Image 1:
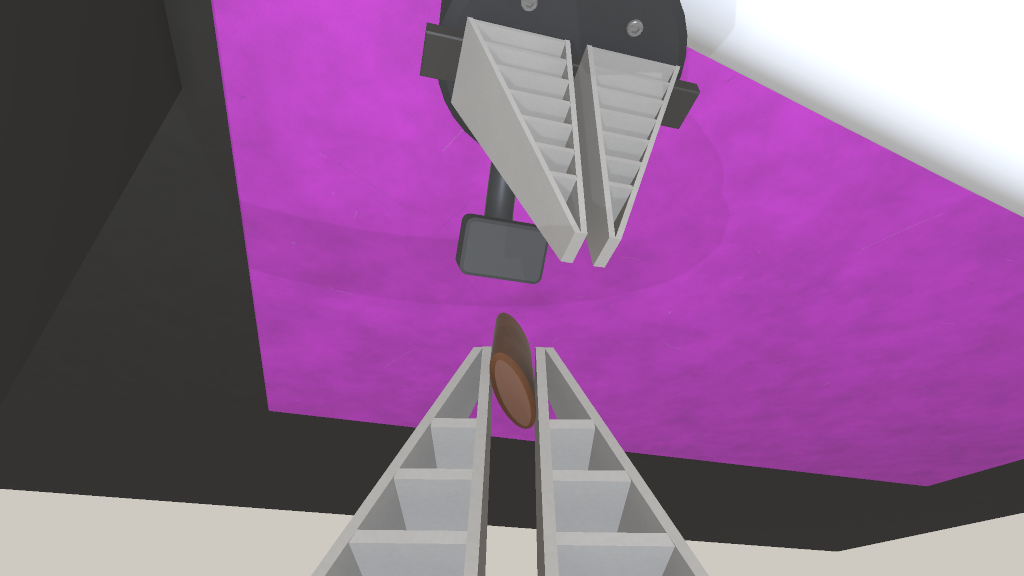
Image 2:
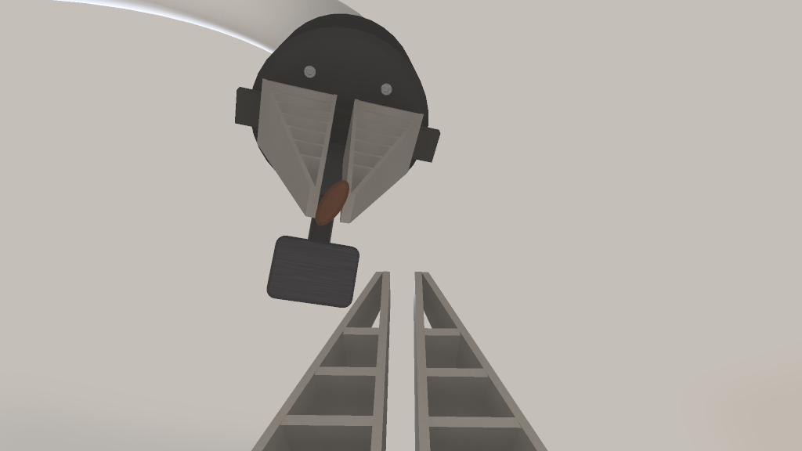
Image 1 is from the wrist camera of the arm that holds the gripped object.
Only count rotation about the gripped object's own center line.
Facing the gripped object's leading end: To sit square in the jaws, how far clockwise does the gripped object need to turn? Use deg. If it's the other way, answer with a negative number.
-23

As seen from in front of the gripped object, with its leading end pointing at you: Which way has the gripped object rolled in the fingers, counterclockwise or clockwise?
clockwise

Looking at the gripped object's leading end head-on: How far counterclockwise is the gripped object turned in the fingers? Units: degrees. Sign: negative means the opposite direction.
-23
